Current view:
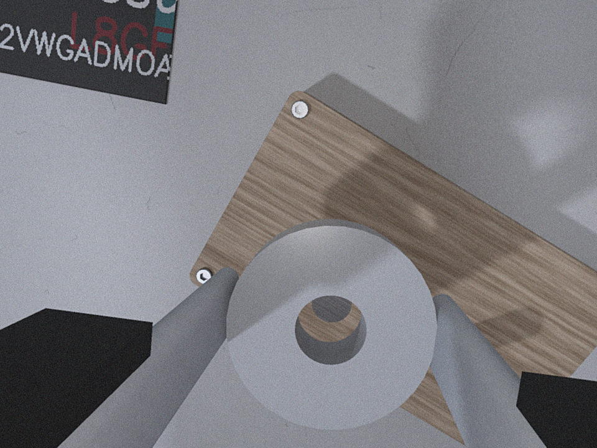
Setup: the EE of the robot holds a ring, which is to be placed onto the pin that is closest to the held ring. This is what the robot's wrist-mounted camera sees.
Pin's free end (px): [331, 303]
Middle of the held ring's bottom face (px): [329, 311]
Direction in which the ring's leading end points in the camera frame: [0.04, -0.12, 0.99]
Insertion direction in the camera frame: [0.11, -0.24, 0.97]
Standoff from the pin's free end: 11.1 mm
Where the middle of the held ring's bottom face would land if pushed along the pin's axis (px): [331, 296]
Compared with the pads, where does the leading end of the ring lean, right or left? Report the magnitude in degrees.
Left, 2°
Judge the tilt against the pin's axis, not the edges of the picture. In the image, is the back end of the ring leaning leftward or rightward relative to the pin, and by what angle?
Rightward, 3°
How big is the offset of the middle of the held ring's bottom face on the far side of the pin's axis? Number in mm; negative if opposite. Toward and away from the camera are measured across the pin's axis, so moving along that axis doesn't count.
-2.3
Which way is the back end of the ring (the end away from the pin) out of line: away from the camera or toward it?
Toward it
